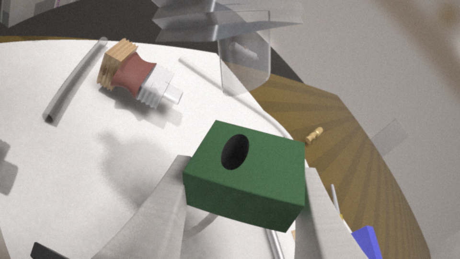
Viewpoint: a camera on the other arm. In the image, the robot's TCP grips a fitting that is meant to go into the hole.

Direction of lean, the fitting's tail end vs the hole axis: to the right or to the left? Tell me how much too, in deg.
Left, 10 degrees

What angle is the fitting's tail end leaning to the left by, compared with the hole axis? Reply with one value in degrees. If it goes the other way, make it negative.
10

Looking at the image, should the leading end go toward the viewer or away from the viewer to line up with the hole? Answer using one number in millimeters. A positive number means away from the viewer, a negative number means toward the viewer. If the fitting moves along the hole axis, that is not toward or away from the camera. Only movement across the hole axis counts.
10.0

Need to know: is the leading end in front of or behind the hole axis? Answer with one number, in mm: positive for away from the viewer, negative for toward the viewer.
-10.0

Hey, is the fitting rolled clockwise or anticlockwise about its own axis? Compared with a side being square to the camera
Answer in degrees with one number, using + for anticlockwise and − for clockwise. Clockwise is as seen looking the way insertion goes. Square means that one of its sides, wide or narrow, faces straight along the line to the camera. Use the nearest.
-33

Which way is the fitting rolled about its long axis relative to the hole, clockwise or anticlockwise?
Clockwise

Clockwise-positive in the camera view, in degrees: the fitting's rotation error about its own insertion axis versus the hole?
21°

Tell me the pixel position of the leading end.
[248, 83]

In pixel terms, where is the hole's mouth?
[235, 150]

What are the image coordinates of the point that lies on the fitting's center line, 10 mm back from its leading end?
[247, 35]

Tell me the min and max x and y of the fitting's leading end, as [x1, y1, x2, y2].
[224, 73, 269, 96]

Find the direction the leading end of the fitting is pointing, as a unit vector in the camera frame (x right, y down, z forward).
[0.06, 0.84, 0.54]

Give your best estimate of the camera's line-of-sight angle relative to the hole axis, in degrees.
49 degrees

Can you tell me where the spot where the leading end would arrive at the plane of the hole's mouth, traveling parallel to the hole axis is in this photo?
[232, 173]

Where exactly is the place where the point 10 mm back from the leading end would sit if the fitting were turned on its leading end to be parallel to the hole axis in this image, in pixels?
[256, 36]
